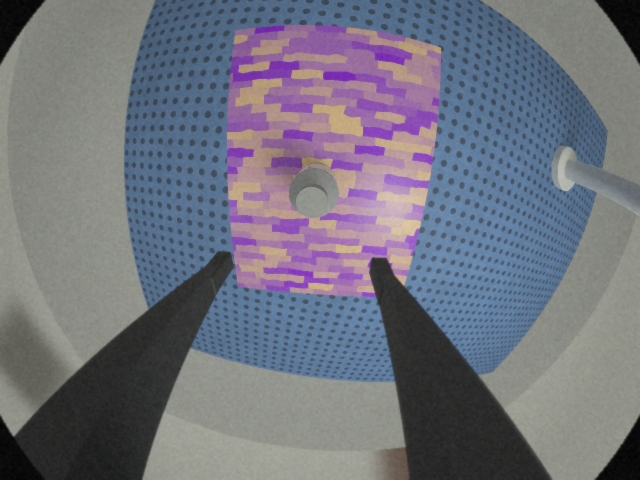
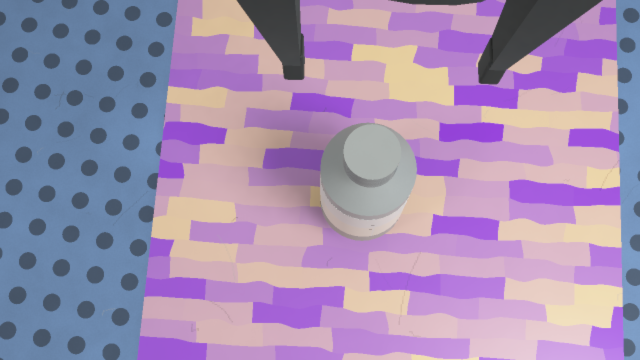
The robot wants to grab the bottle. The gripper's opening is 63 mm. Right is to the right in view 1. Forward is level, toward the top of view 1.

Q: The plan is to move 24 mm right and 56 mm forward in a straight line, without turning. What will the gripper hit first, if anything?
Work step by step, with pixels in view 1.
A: Path of the gripper's tip: [299, 263] to [360, 131]
Height above the table: 213 mm to 213 mm
Nothing is in the way.
Answer: Nothing
